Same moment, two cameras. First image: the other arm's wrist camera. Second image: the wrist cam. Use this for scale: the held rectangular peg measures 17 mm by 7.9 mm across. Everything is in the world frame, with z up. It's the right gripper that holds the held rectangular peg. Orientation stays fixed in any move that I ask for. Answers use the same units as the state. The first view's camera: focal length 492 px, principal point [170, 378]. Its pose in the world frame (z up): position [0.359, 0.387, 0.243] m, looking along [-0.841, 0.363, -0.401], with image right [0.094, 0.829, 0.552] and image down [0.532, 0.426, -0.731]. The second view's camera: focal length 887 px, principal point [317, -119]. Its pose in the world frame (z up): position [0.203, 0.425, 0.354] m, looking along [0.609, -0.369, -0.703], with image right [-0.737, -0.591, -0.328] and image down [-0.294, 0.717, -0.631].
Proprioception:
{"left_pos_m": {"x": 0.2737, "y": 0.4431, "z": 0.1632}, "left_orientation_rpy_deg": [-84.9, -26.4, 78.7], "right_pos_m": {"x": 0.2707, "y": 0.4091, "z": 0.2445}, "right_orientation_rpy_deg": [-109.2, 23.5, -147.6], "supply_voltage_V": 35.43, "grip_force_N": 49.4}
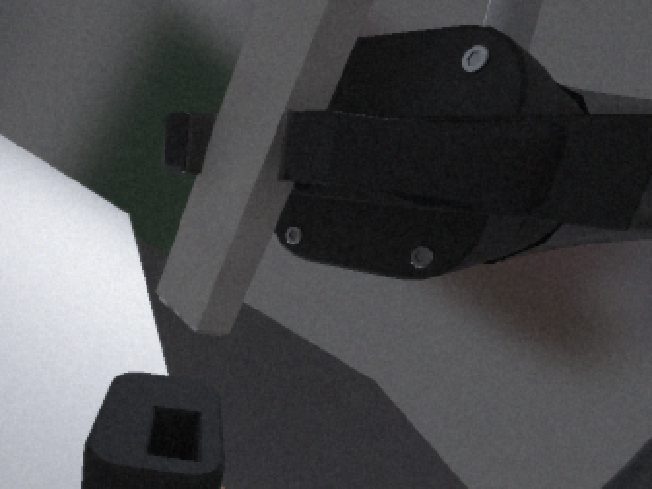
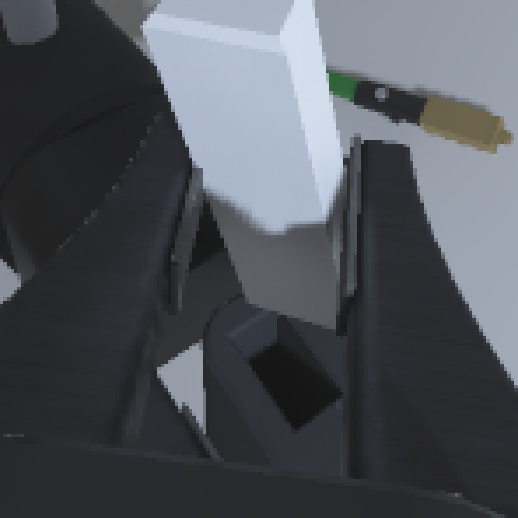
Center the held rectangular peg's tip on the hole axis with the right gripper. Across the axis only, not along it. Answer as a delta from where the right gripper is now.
{"x": 0.0041, "y": -0.0003, "z": 0.0004}
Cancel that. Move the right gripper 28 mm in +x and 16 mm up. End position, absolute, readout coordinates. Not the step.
{"x": 0.2987, "y": 0.4091, "z": 0.2605}
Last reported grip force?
49.4 N
